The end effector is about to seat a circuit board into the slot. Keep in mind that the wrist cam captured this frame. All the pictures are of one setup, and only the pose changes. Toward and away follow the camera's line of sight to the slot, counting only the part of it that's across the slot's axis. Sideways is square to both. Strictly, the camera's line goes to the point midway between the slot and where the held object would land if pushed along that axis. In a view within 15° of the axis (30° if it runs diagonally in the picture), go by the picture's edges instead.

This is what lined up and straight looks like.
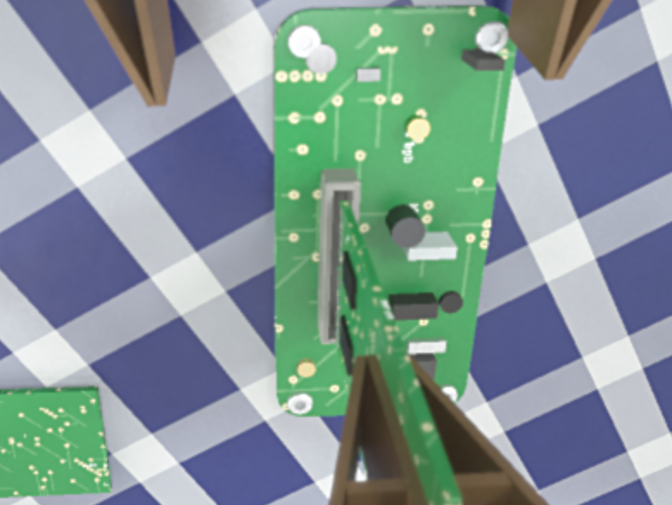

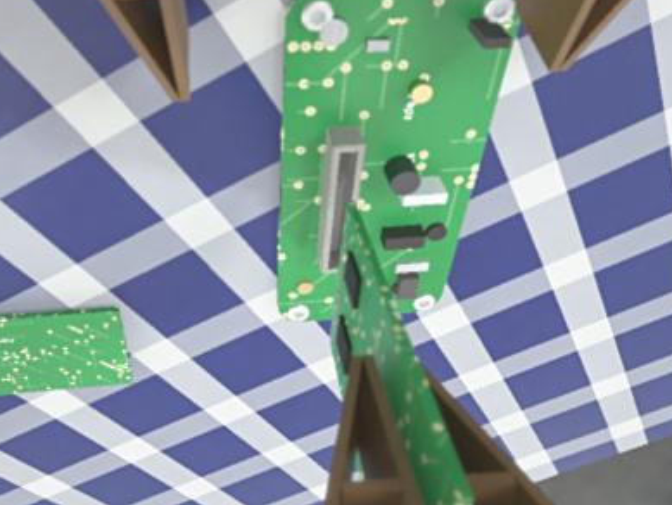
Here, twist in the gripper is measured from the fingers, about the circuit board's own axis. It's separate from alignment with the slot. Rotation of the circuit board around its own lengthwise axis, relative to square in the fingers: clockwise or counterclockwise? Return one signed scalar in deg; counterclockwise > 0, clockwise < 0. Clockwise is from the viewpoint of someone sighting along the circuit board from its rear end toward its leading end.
-4
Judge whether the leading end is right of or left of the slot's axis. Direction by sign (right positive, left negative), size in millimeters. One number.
-3.4
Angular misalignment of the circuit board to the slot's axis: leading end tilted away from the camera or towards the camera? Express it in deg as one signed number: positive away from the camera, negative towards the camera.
16
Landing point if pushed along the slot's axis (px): (325, 215)
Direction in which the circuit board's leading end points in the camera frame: [-0.06, -0.39, 0.92]

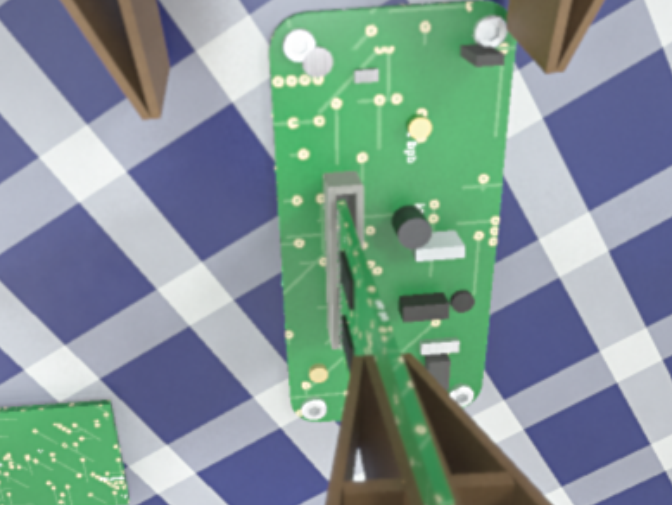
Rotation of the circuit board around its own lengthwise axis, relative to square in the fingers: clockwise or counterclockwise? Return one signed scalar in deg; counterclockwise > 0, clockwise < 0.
3
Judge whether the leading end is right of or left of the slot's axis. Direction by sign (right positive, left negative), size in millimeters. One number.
-1.1
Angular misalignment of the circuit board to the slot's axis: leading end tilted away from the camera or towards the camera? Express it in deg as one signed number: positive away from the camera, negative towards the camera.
0
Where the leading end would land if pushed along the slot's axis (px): (341, 272)
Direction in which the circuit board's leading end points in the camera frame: [-0.06, -0.40, 0.91]

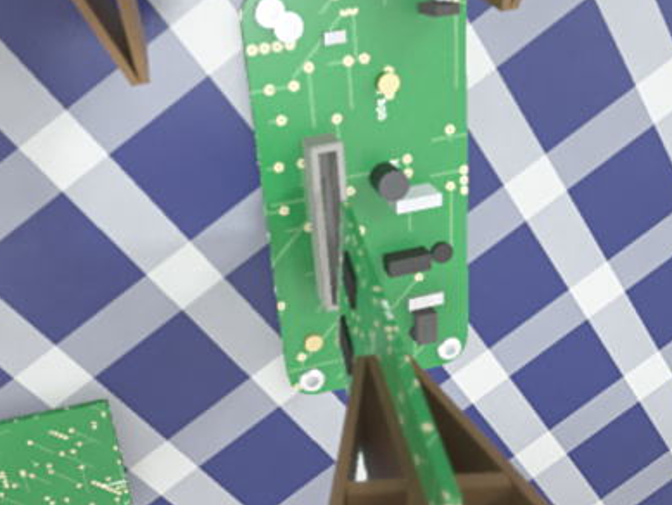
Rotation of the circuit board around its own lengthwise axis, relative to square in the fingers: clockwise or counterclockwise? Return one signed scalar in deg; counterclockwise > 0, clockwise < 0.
0
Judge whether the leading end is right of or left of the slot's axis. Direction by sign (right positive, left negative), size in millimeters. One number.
-3.4
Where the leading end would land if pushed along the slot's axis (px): (332, 258)
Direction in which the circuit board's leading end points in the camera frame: [-0.06, -0.39, 0.92]

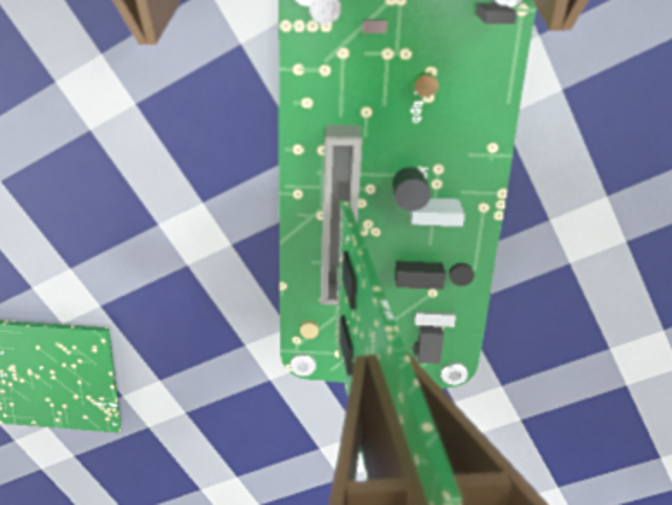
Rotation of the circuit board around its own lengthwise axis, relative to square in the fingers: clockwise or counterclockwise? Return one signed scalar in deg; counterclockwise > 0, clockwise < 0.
0
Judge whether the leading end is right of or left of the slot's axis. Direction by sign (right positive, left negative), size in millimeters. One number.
0.3
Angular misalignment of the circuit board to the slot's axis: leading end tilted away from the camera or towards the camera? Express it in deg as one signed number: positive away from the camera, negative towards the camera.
0
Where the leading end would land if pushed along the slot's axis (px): (341, 265)
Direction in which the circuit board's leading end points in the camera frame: [-0.06, -0.39, 0.92]

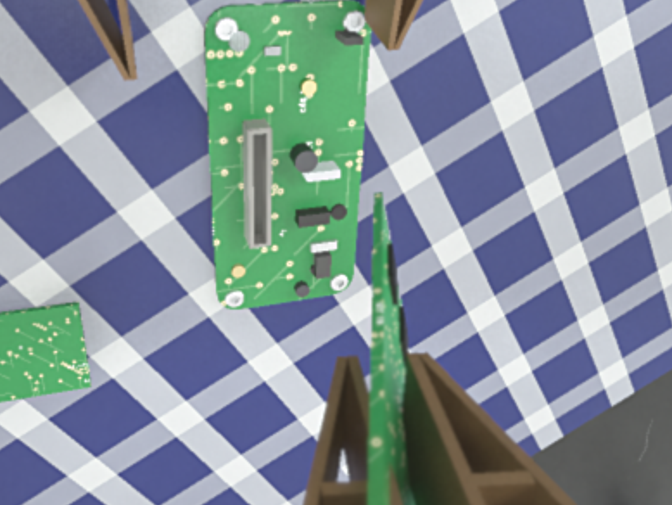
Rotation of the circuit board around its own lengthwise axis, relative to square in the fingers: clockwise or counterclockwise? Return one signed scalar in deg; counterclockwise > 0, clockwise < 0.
13
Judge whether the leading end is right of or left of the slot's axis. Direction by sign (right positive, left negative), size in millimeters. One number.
17.6
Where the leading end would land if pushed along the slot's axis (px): (306, 147)
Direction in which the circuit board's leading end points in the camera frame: [0.15, -0.46, 0.88]
